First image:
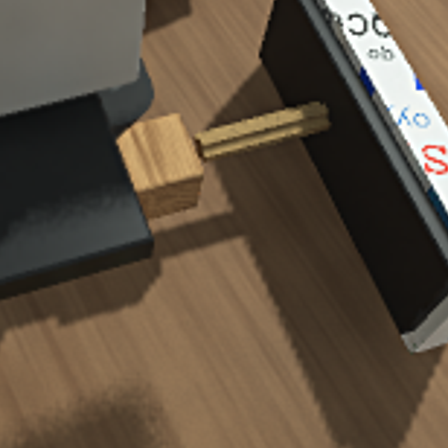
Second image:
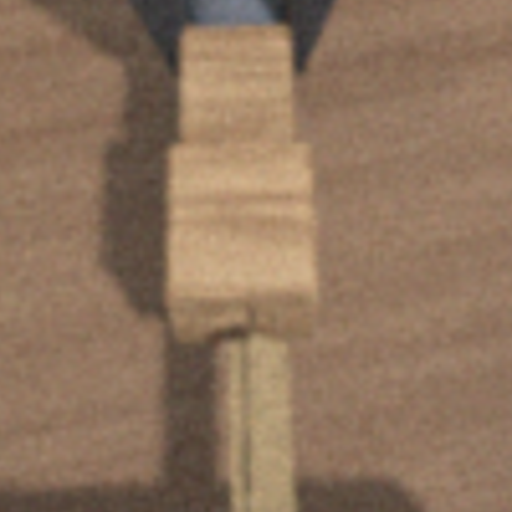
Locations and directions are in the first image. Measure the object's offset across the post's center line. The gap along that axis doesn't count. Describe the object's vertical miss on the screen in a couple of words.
Too far down
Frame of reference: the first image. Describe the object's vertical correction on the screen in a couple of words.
Move it up
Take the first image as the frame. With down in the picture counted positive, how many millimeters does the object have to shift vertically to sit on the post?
-2.0 mm
